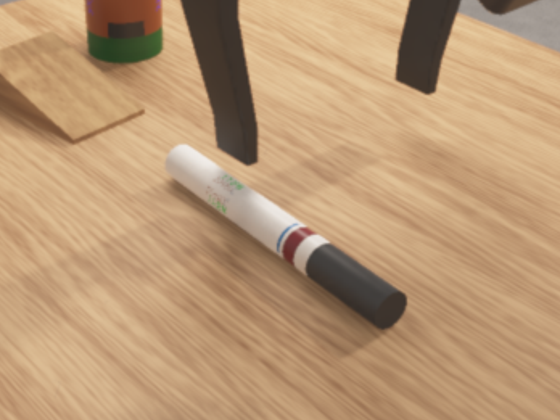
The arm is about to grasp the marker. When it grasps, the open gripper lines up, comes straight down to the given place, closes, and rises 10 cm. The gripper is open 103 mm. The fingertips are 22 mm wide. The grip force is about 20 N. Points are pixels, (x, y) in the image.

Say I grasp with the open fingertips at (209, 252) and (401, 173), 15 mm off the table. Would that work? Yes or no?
No
